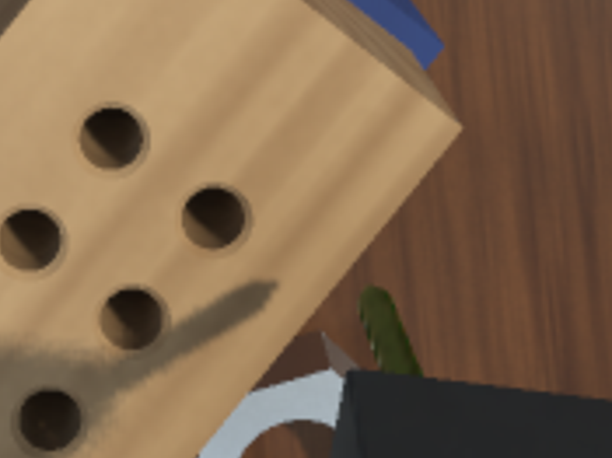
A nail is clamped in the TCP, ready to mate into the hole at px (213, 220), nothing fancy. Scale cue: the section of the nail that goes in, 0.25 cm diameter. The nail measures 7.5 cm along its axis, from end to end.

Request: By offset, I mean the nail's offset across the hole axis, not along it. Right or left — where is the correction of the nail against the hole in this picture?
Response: Left

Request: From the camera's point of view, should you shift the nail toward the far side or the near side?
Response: The near side
